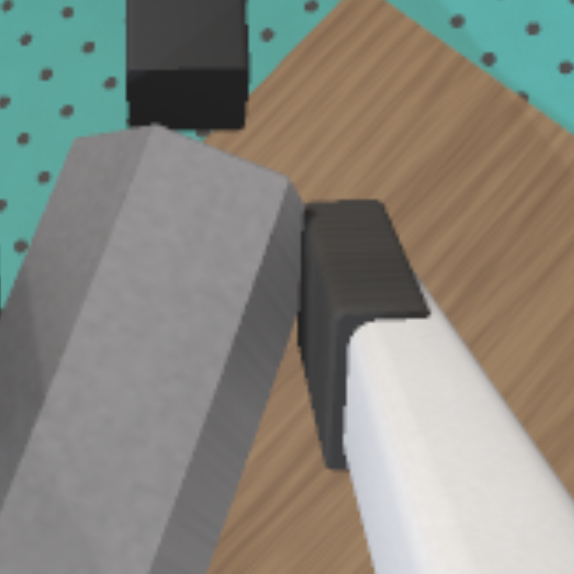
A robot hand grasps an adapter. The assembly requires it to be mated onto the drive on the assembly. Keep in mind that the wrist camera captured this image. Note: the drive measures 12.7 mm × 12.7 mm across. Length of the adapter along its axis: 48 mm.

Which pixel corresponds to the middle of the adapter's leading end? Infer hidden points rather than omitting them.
(200, 186)
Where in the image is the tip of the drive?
(187, 101)
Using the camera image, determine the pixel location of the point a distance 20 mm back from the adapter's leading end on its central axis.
(134, 360)
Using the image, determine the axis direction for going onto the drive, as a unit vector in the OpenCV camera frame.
[-0.01, -0.81, 0.59]
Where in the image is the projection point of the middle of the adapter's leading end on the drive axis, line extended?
(189, 164)
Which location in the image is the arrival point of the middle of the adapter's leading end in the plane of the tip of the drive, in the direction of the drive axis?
(197, 124)
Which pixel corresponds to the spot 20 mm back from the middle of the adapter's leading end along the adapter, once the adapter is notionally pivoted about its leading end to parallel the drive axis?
(205, 364)
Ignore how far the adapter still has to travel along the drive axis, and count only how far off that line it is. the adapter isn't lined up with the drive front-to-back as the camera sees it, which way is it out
back, away from the camera
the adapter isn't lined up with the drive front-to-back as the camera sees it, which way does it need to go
forward, toward the camera
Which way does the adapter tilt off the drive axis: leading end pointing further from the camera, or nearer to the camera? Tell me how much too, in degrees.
6.4° nearer
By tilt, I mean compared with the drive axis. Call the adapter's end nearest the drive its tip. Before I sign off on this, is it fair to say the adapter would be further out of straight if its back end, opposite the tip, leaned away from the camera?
Yes
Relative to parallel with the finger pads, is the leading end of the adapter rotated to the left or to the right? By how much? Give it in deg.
20.6° right
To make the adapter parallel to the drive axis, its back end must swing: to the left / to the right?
Right
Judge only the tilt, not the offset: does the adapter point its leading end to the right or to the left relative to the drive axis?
Right
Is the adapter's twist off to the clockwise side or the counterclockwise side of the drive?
counterclockwise
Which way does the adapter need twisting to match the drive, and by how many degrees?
Clockwise, 19.4°
